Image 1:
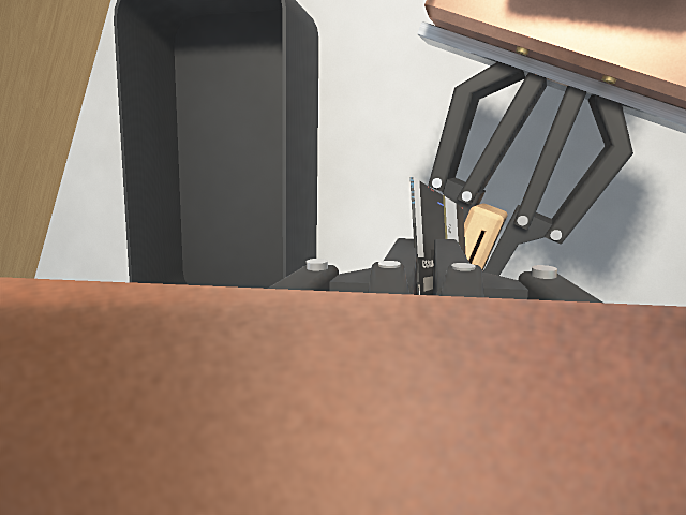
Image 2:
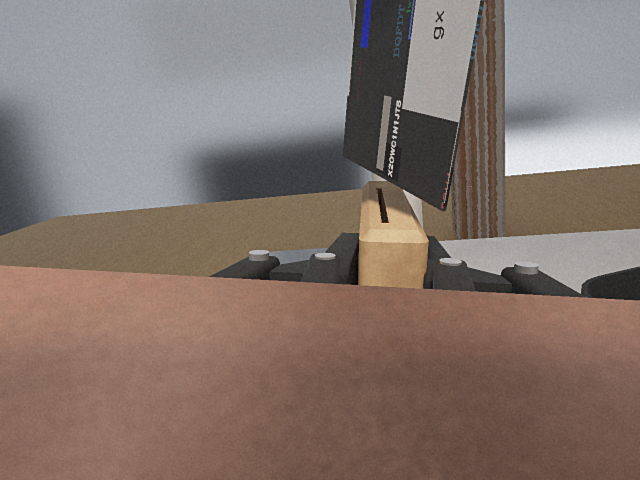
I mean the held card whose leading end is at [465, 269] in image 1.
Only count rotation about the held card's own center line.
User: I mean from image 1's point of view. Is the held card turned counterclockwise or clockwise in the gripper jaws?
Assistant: counterclockwise
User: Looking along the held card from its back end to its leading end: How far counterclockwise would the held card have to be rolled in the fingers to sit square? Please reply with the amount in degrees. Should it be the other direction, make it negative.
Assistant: -5
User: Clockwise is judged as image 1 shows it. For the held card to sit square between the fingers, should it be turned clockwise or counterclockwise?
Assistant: clockwise
